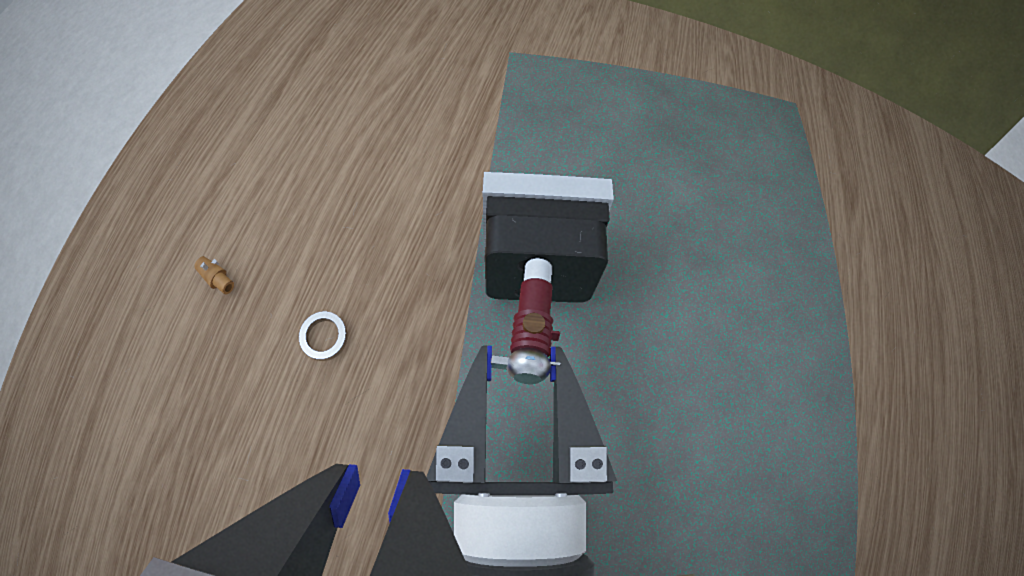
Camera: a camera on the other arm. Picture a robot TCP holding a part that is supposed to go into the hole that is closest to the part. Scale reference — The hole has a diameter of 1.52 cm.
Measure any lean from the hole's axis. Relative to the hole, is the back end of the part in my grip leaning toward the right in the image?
No

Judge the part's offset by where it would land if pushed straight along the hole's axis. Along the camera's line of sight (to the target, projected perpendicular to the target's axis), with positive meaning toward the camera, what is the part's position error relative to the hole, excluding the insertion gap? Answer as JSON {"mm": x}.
{"mm": 6.3}

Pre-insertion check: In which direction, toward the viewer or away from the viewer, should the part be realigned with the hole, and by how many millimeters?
Away from the viewer, 6.3 mm

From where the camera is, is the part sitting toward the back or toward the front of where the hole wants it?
front

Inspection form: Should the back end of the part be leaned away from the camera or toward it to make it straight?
The back end should be leaned 10° away from the camera.

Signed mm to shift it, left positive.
4.3 mm

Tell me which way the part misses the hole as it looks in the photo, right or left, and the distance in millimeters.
Right, 4.3 millimeters
